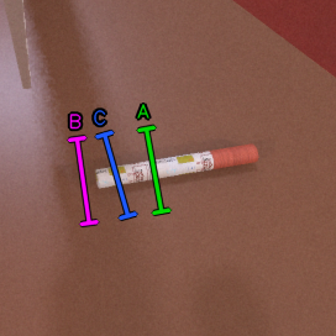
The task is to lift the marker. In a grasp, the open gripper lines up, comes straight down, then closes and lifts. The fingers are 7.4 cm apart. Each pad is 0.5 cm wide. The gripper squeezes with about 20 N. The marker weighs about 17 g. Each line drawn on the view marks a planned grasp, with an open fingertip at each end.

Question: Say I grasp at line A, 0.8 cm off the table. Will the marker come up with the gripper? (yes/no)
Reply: yes
